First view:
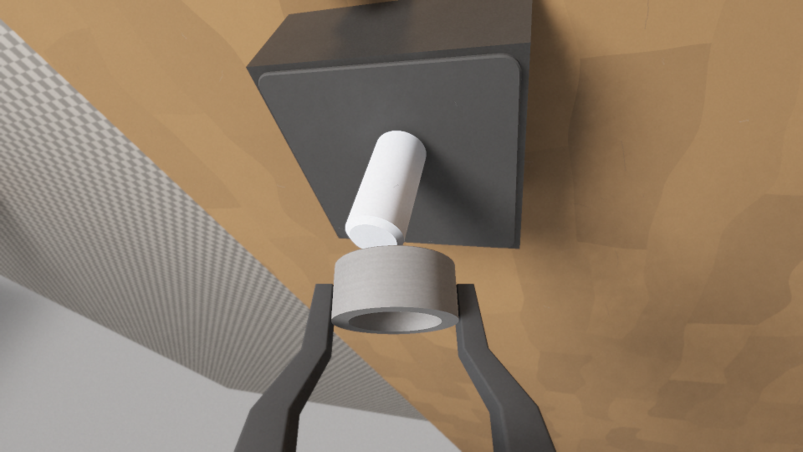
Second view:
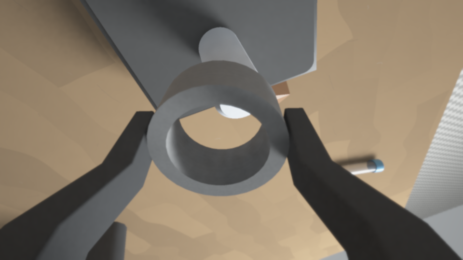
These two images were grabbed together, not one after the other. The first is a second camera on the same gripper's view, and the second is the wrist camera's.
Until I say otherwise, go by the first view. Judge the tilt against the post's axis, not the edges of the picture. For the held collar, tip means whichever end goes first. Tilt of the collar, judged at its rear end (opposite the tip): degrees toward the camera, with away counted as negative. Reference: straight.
-9°
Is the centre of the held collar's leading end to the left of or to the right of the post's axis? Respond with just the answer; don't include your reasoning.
right
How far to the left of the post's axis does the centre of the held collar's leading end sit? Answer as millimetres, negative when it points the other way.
-9.4
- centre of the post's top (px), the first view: (373, 239)
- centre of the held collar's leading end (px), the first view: (395, 268)
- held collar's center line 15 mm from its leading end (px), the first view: (395, 315)
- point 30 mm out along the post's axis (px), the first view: (346, 324)
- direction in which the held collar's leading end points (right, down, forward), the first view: [-0.01, -0.90, 0.43]
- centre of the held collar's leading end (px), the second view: (220, 116)
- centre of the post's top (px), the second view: (241, 100)
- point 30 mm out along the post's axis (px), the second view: (270, 166)
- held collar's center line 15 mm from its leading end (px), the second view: (218, 144)
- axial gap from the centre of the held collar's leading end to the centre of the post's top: 8.0 mm
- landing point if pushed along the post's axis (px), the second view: (216, 101)
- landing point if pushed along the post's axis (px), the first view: (400, 247)
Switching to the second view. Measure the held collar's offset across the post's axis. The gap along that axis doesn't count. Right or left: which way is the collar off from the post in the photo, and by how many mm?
Left, 8.7 mm
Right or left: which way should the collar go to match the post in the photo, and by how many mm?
Right, 8.7 mm
